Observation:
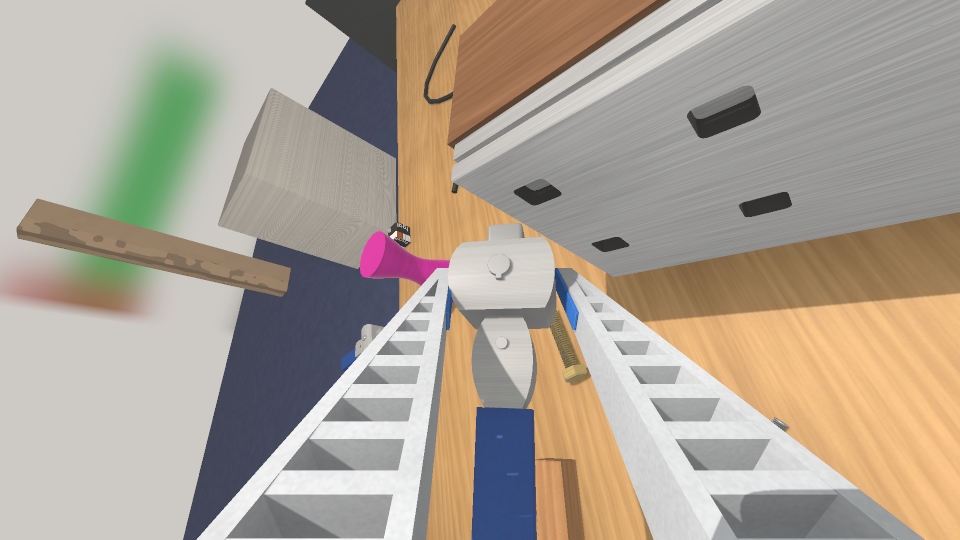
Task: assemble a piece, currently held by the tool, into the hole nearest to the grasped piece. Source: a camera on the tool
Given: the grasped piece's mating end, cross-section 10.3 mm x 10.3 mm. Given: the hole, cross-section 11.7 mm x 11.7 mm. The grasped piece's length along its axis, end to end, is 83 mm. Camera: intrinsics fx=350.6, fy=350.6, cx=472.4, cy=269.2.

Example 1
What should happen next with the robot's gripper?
Tilt the piece's tail end 4 deg further from the camera, pivoting on its tip. Roll it 32 deg anticlockwise, as seen from its tail end. Move the piece 9.0 mm to the right and 1.2 mm nearer to the camera. Then slide it straight in.

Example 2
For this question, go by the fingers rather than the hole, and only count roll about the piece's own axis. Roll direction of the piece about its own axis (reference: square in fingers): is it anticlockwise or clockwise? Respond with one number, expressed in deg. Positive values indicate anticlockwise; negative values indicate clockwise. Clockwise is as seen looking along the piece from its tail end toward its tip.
13

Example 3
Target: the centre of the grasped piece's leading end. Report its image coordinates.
(507, 232)

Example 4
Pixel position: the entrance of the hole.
(537, 193)

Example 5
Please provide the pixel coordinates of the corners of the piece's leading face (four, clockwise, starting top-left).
(488, 225), (521, 222), (524, 238), (494, 241)

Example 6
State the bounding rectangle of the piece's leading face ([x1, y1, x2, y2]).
[488, 222, 524, 241]

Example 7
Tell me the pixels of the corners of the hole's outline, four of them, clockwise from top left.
(511, 191), (542, 177), (564, 194), (533, 206)

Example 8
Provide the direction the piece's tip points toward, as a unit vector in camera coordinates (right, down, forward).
[0.05, -0.91, 0.41]

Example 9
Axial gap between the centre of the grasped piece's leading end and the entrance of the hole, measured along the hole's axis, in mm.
13.1 mm

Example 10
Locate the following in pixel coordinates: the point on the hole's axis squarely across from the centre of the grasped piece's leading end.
(537, 230)

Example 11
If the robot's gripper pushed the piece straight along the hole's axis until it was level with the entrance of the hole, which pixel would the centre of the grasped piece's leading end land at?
(508, 195)

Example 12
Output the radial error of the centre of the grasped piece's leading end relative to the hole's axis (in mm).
9.1 mm
